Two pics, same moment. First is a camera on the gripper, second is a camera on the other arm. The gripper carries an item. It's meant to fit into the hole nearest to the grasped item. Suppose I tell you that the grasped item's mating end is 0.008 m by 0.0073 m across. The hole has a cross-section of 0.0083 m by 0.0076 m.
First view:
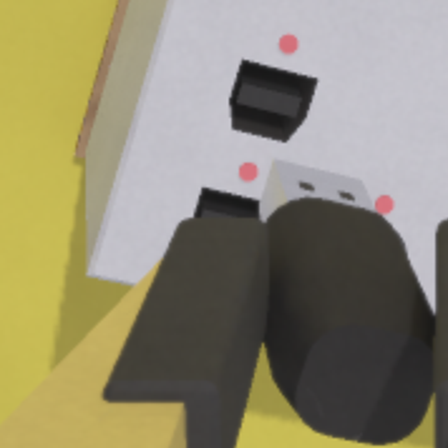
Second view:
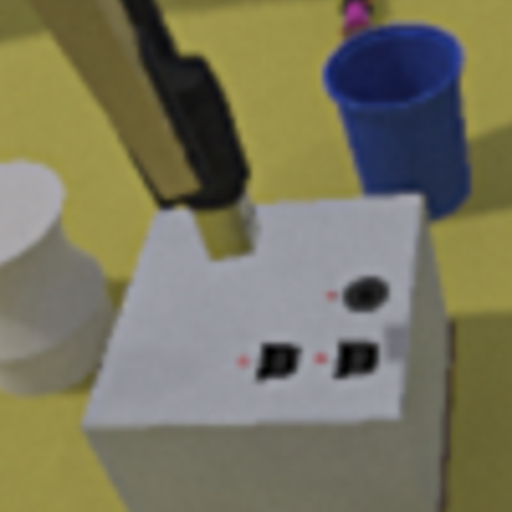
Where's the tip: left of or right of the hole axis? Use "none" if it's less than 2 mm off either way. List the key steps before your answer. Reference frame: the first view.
Tip at (305, 206), hole at (269, 102)
Gap along the axis ≈ 30.0 mm
Pushed straight in, it lands at (270, 102)
Its miss has a component of 0.3 px right
Scale that way ≈ 9.76 px/mm
Offset = 0.3 / 9.76 = 0.0 mm
Answer: none
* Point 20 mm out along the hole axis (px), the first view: (291, 167)
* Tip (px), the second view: (236, 242)
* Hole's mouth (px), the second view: (278, 361)
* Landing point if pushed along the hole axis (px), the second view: (278, 361)
